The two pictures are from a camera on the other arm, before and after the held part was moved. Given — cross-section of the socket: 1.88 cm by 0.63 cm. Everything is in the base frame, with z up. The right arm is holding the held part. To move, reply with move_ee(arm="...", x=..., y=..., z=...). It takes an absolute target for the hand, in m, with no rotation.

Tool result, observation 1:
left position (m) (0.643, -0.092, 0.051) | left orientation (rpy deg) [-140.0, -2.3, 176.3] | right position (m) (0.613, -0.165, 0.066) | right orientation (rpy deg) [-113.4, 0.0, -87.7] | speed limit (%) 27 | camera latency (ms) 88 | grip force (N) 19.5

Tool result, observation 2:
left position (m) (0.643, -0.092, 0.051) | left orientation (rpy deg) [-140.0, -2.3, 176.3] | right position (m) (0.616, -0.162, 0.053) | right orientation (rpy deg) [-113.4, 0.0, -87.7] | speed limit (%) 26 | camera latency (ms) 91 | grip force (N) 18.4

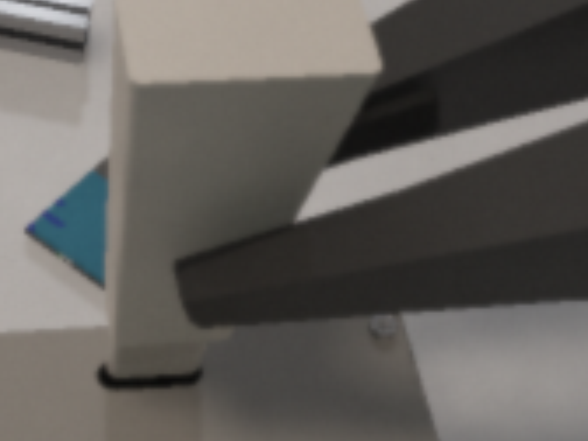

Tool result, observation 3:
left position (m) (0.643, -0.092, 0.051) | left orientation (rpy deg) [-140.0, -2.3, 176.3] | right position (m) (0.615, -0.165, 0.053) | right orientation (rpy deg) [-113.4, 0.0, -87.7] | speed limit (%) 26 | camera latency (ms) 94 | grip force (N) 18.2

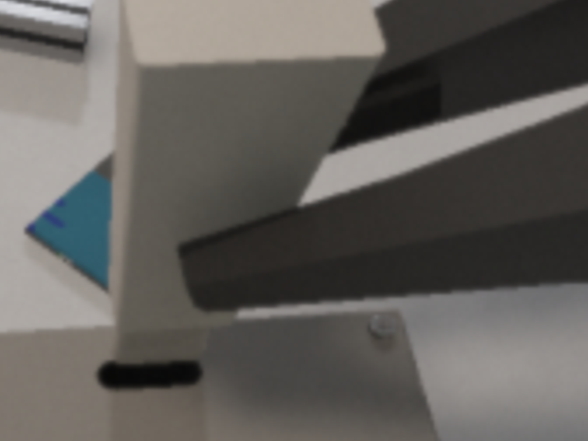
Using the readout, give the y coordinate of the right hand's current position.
-0.165 m
